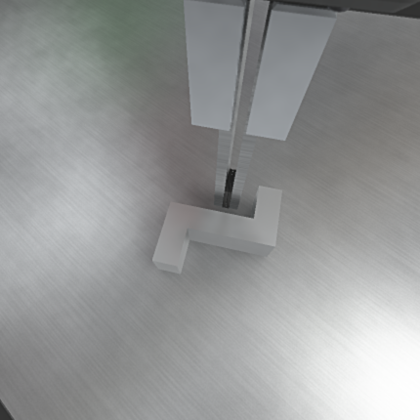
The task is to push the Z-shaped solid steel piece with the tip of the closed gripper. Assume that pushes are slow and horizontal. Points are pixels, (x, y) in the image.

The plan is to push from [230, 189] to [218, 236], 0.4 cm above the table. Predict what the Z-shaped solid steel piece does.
It slides along with almost no turn.

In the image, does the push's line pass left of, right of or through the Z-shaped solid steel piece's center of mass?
Through it

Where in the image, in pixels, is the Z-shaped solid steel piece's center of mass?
[219, 229]
